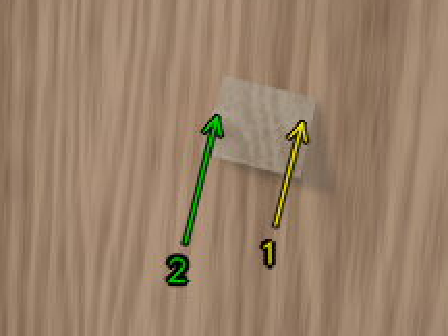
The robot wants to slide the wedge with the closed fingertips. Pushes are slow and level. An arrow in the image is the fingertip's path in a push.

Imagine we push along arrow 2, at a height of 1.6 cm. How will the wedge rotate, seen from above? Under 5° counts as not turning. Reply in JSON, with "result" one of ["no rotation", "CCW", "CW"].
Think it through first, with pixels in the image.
The push goes from (185, 242) to (216, 117).
In the image, it goes mostly up.
The center of mass is at (258, 135).
The push's line passes left of the center of mass.
Pushing up, left of the center of mass, turns it clockwise.
Answer: {"result": "CW"}
